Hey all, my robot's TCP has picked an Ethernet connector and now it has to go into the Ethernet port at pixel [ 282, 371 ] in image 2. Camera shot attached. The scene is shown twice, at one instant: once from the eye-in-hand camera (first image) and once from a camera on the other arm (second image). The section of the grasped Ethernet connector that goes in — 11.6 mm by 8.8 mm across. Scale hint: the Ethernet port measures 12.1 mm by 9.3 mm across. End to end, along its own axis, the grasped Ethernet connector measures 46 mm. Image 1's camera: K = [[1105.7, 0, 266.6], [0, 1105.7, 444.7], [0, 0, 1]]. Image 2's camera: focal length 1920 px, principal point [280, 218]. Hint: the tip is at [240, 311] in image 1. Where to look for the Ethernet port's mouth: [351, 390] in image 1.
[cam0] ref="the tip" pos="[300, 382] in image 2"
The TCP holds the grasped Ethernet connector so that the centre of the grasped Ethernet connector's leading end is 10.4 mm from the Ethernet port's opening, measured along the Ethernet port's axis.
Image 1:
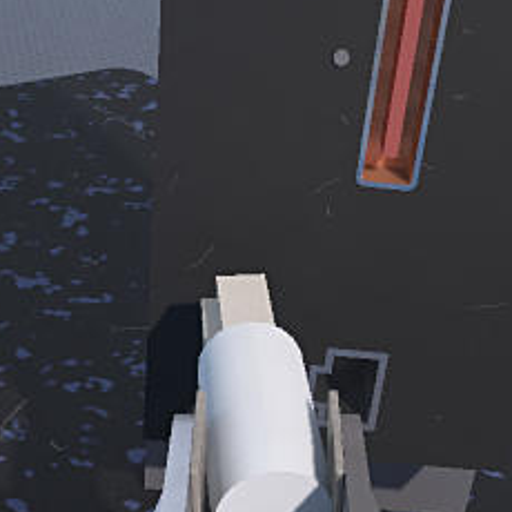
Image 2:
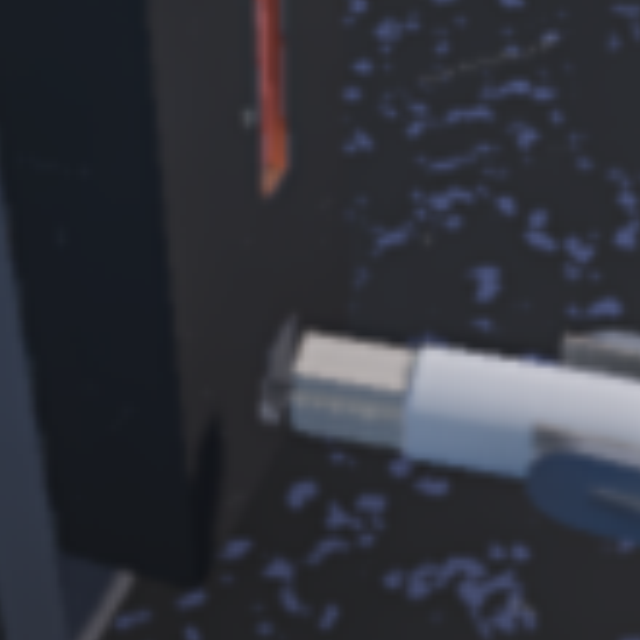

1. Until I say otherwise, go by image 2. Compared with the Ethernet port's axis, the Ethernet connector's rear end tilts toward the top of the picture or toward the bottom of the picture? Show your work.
Tip at [300, 382]
30 mm back along its center line: [528, 420]
If it were straight, that would be at [522, 439]
The difference has a component of 19.4 px toward the top of the picture
At about 7.93 px/mm, that's 19.4 / 7.93 = 2.4 mm
Its rear end leans asin(2.4 / 30) = 5° that way, so its tip points toward the bottom of the picture
Final answer: Up
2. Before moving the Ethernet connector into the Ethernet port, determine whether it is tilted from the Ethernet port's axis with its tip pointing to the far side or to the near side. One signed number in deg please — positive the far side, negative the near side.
-5
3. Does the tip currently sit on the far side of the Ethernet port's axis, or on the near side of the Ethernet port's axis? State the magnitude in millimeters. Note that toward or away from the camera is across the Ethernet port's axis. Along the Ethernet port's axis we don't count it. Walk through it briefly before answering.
Image 2: tip at [300, 382], Ethernet port at [282, 371]
Image 1: tip at [240, 311], Ethernet port at [351, 390]
Let g be the gap along the axis, d the offset away from image 2's camera, and s the offset downward in image 2
s ≈ 0.9 mm
In image 2 it looks 2.6 mm out along the axis: 0.96 g + 0.29 d = 2.6
In image 1 it looks -12.2 mm out along the axis: 0.54 g + 0.71 d + 0.45 s = -12.2
Solving: g = 10.5 mm, d = -25.7 mm
Final answer: 25.7 mm to the near side
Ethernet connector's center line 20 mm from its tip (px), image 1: [253, 390]
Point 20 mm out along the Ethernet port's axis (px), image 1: [356, 465]
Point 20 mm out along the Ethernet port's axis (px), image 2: [413, 404]
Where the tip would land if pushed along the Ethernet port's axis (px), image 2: [227, 363]
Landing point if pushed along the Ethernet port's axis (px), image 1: [243, 277]
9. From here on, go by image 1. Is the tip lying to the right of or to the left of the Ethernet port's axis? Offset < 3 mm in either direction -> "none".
Left
